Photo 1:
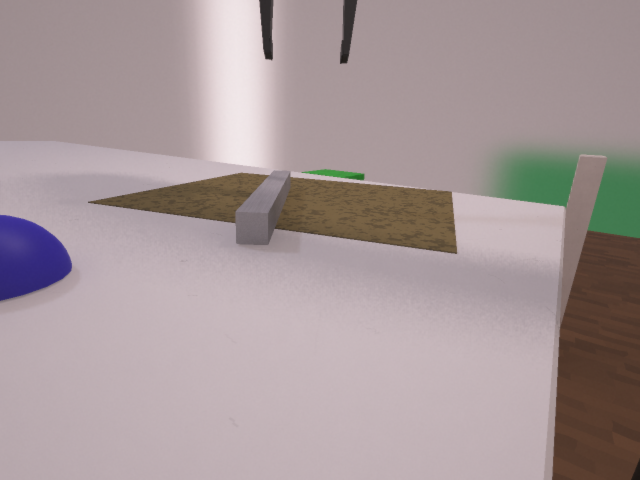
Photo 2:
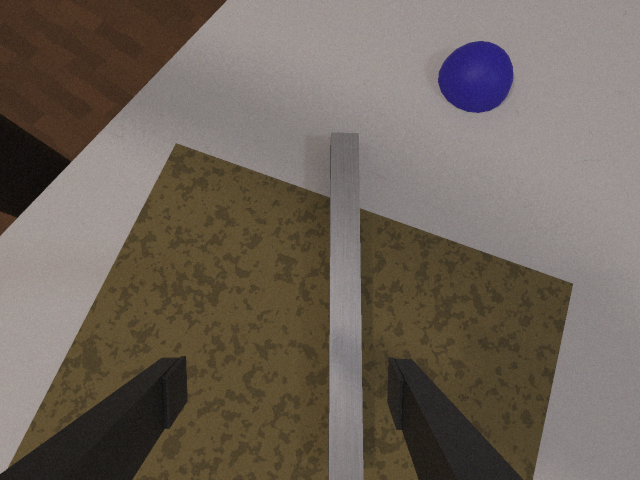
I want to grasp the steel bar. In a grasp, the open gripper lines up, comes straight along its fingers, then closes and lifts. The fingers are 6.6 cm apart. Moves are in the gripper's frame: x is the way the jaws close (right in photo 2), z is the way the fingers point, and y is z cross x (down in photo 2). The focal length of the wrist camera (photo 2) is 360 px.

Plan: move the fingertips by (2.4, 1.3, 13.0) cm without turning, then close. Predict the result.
It's held firmly, and lifts cleanly.
